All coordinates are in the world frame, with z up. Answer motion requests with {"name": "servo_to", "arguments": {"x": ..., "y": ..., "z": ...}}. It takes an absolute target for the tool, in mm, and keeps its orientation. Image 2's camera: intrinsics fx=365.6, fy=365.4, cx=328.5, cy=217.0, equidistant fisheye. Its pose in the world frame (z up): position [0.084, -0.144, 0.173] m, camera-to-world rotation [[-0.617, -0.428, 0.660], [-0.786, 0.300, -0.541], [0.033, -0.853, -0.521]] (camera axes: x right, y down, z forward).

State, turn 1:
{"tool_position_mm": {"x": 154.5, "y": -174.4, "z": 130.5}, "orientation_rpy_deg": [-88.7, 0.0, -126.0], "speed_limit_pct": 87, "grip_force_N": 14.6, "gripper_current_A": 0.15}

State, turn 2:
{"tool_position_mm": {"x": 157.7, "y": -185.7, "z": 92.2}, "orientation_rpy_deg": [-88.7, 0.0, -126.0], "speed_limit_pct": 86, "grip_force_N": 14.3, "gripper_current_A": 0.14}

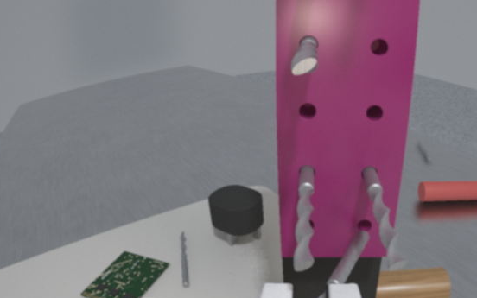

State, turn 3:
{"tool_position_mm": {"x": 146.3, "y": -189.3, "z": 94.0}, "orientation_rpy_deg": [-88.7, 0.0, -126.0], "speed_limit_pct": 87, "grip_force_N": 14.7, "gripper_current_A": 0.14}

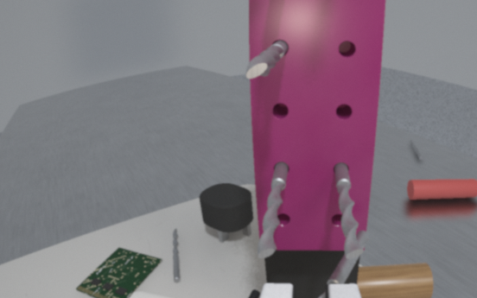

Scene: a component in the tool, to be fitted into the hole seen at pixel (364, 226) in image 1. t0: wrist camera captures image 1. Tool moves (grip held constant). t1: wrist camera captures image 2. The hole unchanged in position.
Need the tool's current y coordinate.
-189.3
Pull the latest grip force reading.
14.7 N
